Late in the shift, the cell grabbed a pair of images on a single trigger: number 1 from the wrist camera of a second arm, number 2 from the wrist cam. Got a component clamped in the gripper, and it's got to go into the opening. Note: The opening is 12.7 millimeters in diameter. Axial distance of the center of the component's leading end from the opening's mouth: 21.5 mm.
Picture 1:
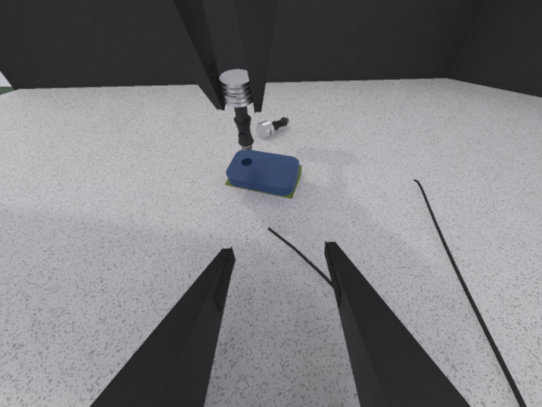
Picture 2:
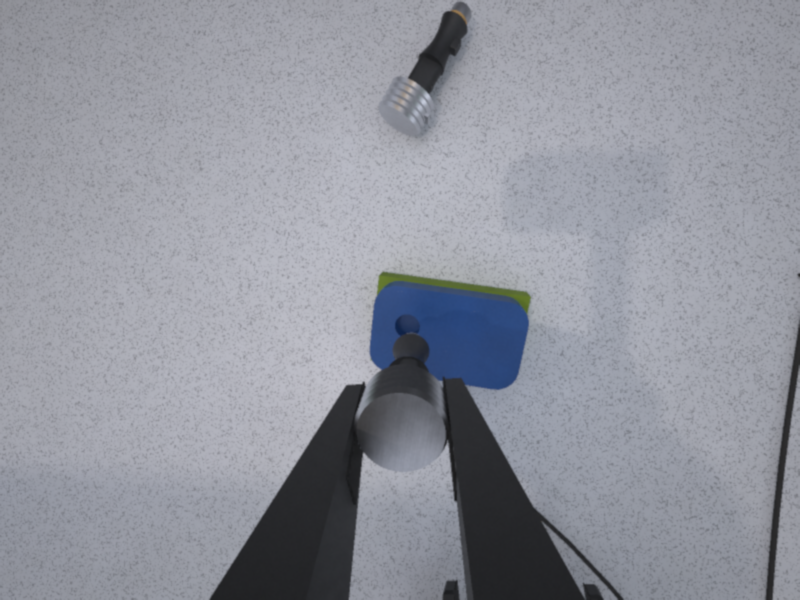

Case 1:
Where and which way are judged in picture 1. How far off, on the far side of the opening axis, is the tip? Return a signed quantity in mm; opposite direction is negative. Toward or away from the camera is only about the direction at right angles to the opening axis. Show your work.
Picture 1: tip at [247, 147], opening at [246, 162]
Picture 2: tip at [411, 344], opening at [407, 326]
Let g be the gap along the axis, d the offset away from picture 1's camera, and s the offset to the right in picture 1
s ≈ 3.9 mm
In picture 1 it looks 13.7 mm out along the axis: 0.72 g + 0.69 d - 0.01 s = 13.7
In picture 2 it looks 6.6 mm out along the axis: 0.34 g - 0.68 d - 0.65 s = 6.6
Solving: g = 21.6 mm, d = -2.6 mm
Answer: -2.6
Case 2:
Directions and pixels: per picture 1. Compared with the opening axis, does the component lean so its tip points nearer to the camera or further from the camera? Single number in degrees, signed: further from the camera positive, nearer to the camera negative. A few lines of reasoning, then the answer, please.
If it were straight, the component would be seen about 50° from end-on
It's seen about 49° from end-on
Its rear end leans 50 - 49 = 1° nearer to the camera, so its tip points further from the camera
Answer: +1
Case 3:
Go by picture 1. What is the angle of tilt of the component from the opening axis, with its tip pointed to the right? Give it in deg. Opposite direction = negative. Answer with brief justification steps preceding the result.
Tip at [247, 147]
50 mm back along its center line: [239, 99]
If it were straight, that would be at [235, 99]
The difference has a component of 3.8 px to the right
At about 1.24 px/mm, that's 3.8 / 1.24 = 3.1 mm
Its rear end leans asin(3.1 / 50) = 4° that way, so its tip points to the left
Answer: -4
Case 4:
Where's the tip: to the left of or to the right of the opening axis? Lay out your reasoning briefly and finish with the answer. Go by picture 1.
Tip at [247, 147], opening at [246, 162]
Gap along the axis ≈ 21.5 mm
Pushed straight in, it lands at [250, 162]
Its miss has a component of 3.5 px to the right
Scale that way ≈ 0.9 px/mm
Offset = 3.5 / 0.9 = 3.9 mm
Answer: Right
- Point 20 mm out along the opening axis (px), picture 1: [243, 148]
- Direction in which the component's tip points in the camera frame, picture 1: [0.00, 0.55, 0.84]
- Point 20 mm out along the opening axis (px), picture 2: [401, 340]
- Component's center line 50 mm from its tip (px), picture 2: [404, 401]
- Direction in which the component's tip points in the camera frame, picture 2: [0.08, -0.24, 0.97]
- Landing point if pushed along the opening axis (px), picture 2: [416, 328]
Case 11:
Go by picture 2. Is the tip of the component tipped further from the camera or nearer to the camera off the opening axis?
Further
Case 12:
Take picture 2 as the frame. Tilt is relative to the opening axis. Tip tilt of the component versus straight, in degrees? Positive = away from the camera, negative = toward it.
+2°
